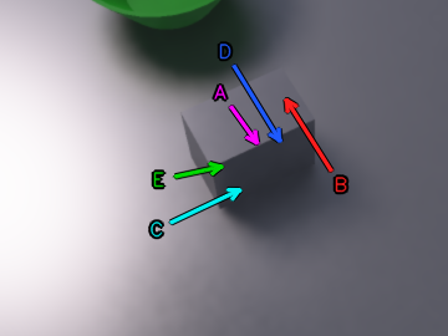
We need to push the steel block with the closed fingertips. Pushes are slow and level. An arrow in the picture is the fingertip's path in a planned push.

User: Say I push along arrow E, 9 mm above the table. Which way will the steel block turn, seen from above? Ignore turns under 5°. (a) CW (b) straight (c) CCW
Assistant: b
